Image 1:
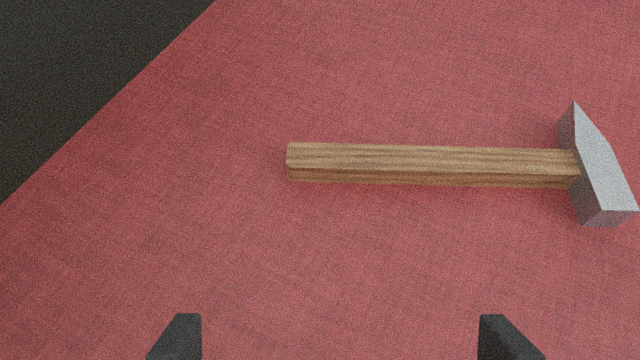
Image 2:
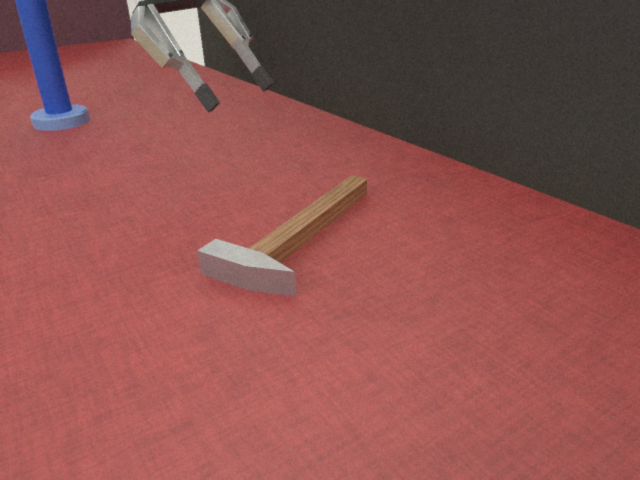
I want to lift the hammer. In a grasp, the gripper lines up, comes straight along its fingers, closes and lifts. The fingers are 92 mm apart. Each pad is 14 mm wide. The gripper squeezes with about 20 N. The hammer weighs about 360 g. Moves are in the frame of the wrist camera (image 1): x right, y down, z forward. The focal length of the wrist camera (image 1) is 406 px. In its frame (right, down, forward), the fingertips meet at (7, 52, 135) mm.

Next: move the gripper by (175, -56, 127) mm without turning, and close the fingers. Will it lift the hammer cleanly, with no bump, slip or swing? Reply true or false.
true

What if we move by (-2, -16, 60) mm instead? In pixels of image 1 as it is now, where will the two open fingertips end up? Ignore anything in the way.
(233, 255) and (424, 256)

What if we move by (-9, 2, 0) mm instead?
(173, 343) and (449, 344)
